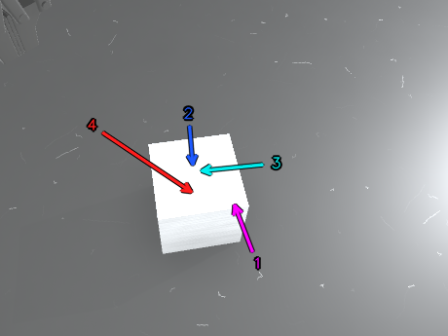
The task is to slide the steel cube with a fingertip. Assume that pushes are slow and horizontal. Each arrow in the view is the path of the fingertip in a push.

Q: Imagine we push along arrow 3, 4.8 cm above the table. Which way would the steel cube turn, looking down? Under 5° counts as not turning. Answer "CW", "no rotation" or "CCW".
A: CCW
